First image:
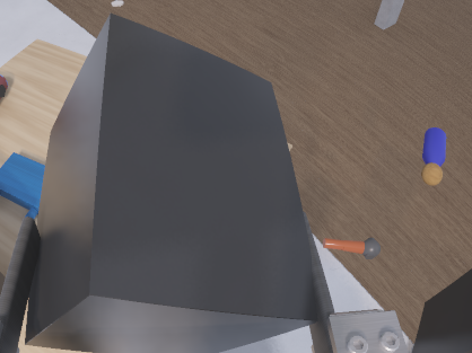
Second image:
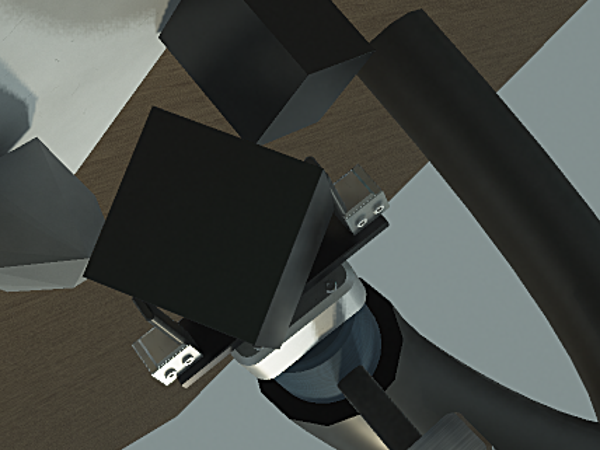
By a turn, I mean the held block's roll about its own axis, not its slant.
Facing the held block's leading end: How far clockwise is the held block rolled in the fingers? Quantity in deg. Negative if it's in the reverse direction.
-30.2
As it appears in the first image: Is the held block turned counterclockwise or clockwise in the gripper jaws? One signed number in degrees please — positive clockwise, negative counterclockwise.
+30.2
